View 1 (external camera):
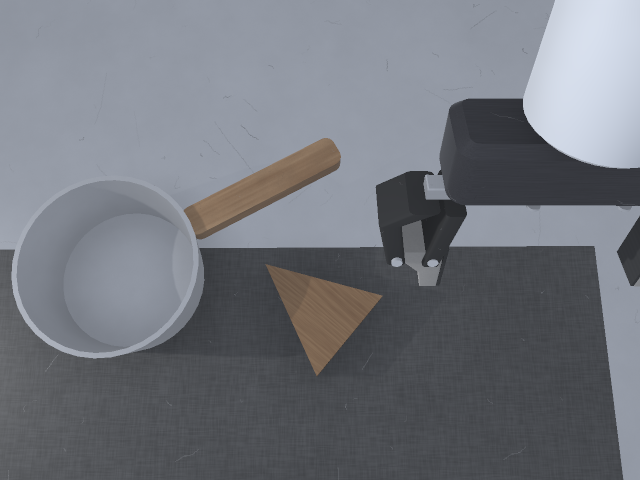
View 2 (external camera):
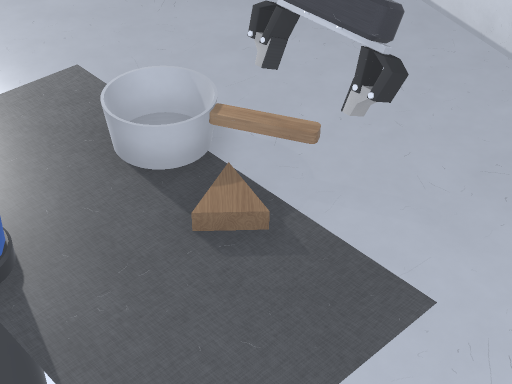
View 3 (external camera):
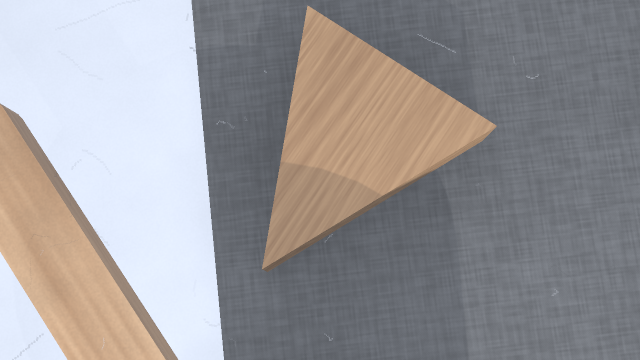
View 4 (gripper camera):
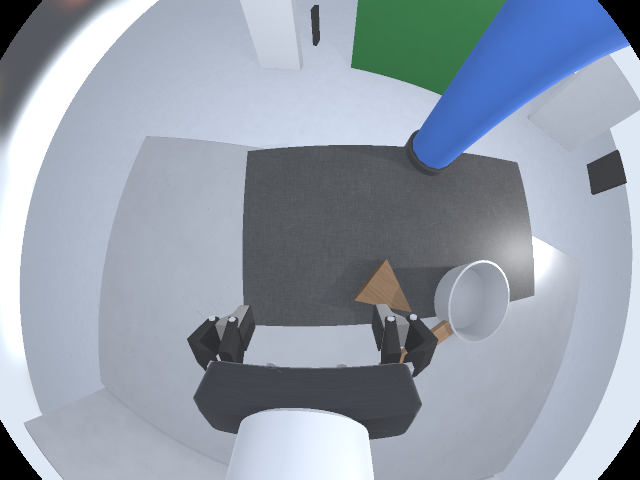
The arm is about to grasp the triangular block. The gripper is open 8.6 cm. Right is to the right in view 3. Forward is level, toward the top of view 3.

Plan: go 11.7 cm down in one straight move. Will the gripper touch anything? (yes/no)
no
